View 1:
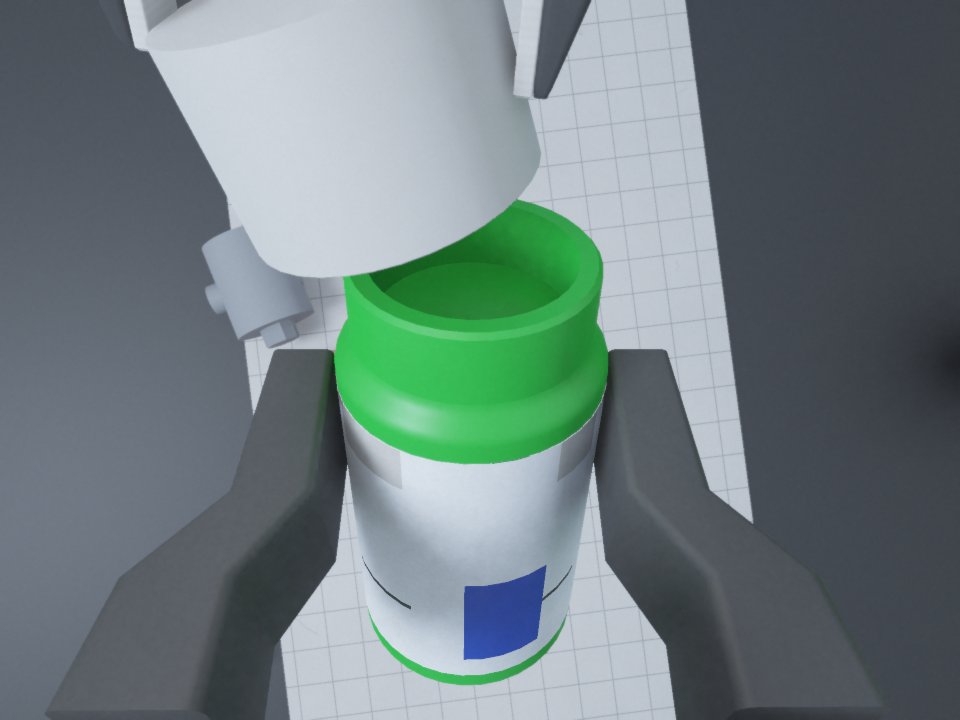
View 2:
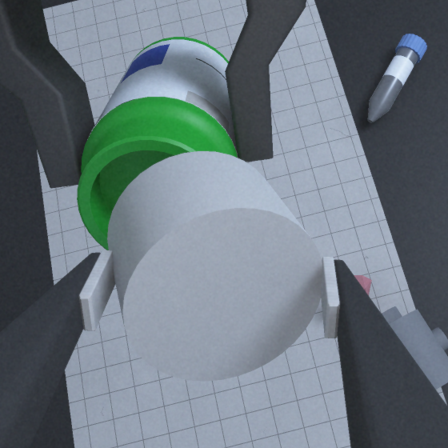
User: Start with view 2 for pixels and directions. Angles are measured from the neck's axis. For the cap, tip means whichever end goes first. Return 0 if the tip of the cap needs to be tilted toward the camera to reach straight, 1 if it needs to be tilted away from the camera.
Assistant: 0
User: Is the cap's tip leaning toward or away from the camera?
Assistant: It's leaning away from the camera.
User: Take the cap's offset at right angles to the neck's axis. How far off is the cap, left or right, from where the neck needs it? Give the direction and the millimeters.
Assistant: 11.2 mm right
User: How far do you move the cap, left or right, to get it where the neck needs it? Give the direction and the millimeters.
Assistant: 11.2 mm left
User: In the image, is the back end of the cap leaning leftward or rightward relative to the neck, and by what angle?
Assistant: Rightward, 16°
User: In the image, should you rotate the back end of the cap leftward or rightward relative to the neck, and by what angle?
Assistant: Leftward, 16°
